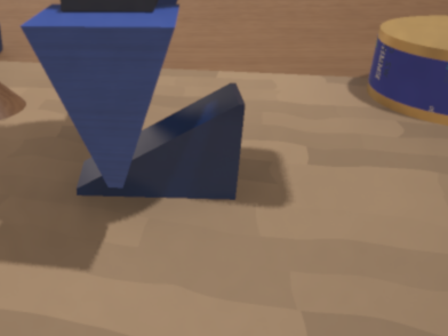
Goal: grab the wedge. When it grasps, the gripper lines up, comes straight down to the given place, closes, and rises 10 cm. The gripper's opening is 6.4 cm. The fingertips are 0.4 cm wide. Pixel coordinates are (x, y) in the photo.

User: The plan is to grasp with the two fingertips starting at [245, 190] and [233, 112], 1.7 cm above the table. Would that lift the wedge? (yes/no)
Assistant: yes
